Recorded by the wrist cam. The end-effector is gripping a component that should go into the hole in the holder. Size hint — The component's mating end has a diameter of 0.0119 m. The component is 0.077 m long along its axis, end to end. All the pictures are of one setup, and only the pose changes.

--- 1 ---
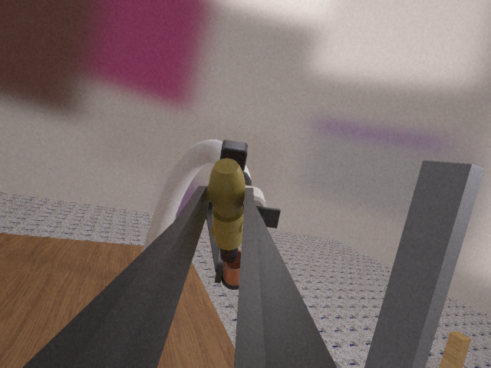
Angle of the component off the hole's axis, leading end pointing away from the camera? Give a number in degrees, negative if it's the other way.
-1

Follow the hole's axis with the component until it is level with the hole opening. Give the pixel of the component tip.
(229, 256)

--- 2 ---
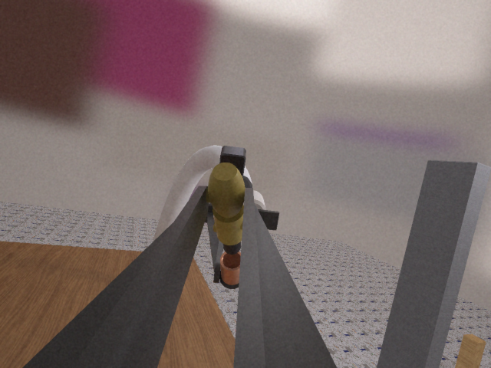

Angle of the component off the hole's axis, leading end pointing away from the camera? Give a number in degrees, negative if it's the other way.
7

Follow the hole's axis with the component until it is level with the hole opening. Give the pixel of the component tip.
(232, 254)

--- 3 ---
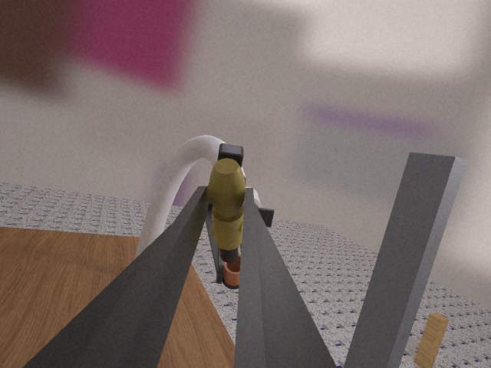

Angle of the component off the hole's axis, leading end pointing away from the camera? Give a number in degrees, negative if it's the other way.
-4

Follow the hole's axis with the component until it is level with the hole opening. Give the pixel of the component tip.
(228, 269)

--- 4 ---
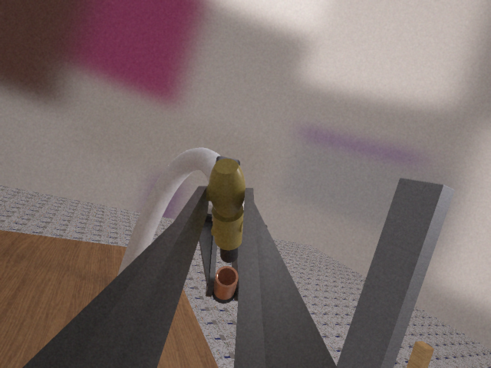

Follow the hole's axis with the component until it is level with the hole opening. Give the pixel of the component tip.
(225, 273)

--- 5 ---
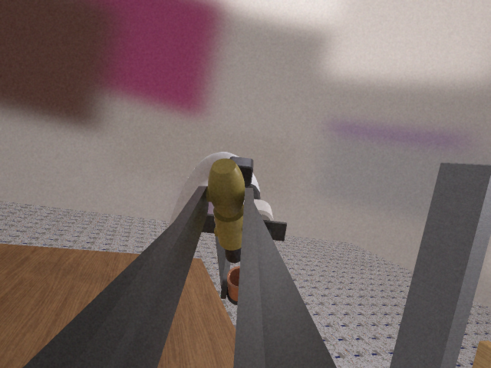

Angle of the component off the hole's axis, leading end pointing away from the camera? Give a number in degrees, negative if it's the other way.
0

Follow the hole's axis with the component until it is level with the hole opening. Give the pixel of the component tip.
(235, 270)

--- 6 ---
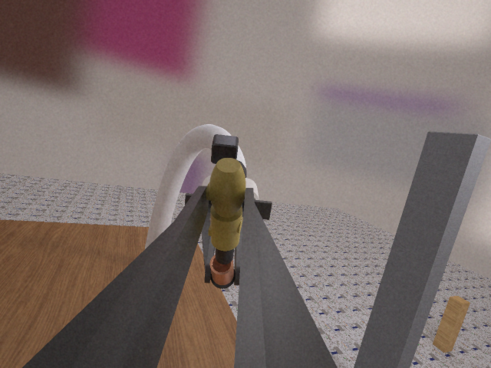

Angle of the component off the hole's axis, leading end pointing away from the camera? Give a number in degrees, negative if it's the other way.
-8

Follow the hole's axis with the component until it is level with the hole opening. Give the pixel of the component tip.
(225, 266)
